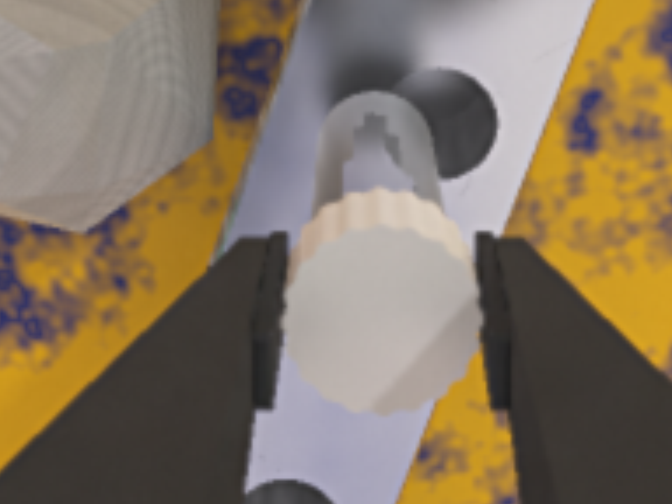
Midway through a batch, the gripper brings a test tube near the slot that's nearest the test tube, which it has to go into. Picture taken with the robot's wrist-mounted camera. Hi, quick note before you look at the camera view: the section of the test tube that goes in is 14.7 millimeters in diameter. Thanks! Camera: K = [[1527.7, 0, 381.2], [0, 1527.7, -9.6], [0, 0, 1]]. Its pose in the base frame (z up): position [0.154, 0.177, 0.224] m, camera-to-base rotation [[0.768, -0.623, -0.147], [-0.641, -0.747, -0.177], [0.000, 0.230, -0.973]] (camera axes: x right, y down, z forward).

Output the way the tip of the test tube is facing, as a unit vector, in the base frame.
[-0.05, -0.03, -1.00]
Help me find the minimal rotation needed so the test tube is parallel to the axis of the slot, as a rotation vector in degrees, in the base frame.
[2, -3, 0]
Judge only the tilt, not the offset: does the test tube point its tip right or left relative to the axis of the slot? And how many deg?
1° left
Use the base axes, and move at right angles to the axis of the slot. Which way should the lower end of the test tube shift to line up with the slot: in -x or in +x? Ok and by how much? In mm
6.4 mm +x
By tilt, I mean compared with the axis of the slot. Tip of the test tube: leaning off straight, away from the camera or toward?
Away
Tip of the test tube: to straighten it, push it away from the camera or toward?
Toward
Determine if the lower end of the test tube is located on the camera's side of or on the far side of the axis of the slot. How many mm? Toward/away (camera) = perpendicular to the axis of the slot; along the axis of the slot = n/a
0.7 mm to the camera's side
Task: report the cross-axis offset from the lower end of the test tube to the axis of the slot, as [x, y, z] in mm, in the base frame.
[6.4, -5.7, 0.0]
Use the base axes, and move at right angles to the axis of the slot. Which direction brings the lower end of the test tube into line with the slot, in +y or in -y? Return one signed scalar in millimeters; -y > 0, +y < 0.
5.7
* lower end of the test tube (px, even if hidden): (374, 145)
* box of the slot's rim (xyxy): [379, 67, 498, 180]
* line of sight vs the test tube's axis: 16°
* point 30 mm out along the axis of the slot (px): (448, 206)
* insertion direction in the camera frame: [0.00, -0.23, 0.97]
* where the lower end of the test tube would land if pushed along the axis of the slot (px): (374, 122)
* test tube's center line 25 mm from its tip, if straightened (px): (373, 218)
